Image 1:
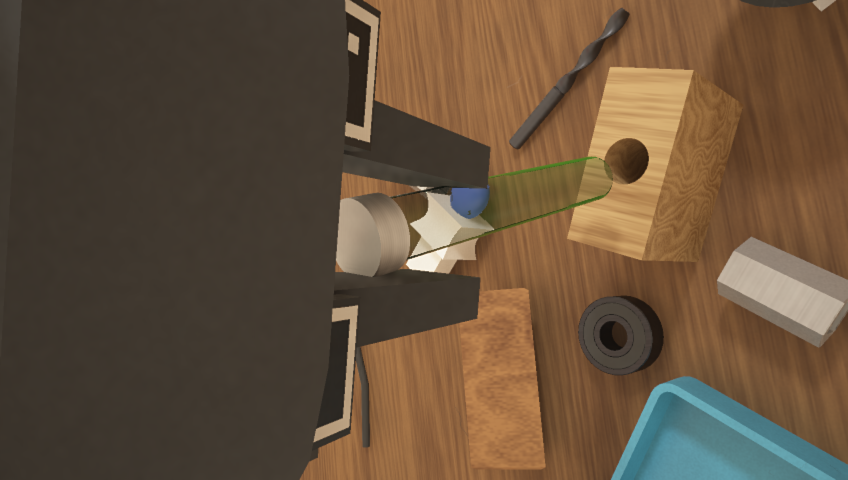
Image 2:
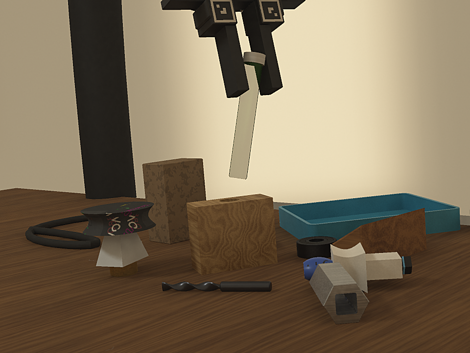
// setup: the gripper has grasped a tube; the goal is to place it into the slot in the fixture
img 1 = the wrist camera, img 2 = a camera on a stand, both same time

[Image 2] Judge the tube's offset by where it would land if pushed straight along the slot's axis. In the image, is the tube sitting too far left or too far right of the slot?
Right

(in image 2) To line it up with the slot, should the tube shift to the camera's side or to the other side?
the camera's side

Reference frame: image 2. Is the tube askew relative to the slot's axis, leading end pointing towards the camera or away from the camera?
Towards

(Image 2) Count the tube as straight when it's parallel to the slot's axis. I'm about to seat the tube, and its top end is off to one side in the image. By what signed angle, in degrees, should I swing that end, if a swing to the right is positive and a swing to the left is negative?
-12°

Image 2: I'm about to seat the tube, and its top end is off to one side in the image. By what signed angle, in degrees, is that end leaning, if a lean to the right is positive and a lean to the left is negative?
12°

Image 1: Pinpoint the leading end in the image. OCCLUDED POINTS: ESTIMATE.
(593, 178)

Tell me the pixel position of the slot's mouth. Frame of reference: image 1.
(625, 161)

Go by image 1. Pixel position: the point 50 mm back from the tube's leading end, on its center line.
(470, 209)

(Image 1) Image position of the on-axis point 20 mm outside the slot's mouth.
(590, 150)

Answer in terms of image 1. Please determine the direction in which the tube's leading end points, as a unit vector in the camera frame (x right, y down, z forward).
[0.71, -0.20, 0.68]

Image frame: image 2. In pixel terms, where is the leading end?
(237, 178)

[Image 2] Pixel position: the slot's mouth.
(229, 200)

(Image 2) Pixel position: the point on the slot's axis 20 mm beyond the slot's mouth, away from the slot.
(226, 169)

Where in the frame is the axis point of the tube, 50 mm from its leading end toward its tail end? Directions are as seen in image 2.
(248, 100)

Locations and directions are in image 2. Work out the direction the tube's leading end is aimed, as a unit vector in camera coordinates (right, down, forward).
[-0.14, 0.99, 0.00]

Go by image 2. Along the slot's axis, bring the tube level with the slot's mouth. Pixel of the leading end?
(239, 199)

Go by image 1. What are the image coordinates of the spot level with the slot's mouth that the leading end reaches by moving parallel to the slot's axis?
(617, 183)

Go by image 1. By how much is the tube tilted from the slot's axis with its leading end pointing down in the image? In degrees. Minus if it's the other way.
-14
